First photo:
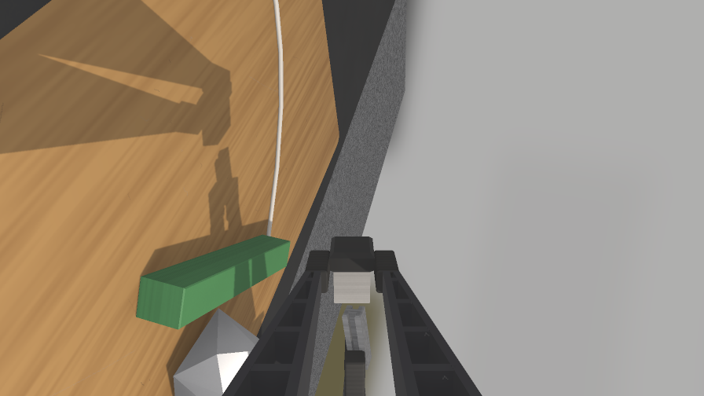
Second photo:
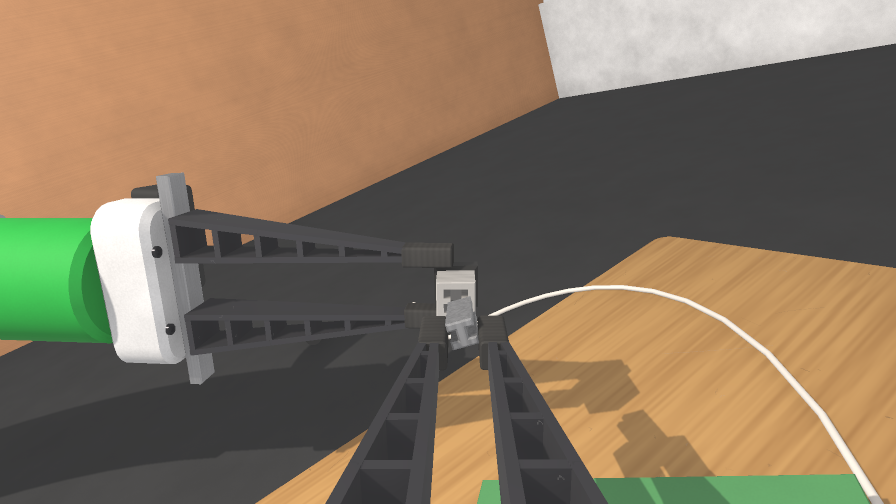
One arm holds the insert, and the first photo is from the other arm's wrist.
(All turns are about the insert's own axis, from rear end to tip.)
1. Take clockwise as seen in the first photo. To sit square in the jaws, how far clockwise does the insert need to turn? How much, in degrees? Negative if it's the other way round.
-16
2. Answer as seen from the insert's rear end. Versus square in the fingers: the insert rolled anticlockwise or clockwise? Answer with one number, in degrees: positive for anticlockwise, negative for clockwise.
16
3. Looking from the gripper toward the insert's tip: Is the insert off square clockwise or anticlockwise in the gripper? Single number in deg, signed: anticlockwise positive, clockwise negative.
16
